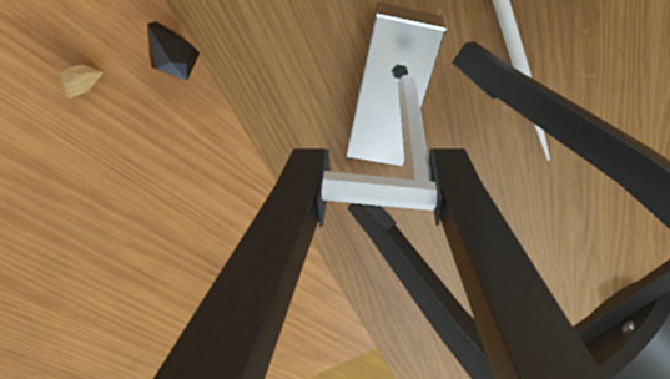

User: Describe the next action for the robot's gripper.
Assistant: Tilt the held hex key's back end 6.8° away from the viewer, pivoting on its tip. Twist it 4.7° clockwise, as seen from its back end. Shift the held hex key 2.6 mm to the left and 4.6 mm away from the viewer. Then slide it straight in.
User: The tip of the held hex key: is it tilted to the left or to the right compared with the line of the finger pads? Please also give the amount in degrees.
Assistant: 0.0°
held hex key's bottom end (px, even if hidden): (406, 82)
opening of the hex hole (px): (399, 71)
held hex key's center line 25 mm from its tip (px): (410, 111)
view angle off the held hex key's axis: 23.7°
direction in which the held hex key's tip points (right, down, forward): [-0.03, -0.53, 0.85]
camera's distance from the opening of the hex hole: 20.9 cm
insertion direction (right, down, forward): [-0.01, -0.63, 0.77]
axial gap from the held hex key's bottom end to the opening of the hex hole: 17.4 mm
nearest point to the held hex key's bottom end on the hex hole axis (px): (400, 93)
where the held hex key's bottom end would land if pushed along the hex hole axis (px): (405, 61)
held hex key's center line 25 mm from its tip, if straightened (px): (409, 118)
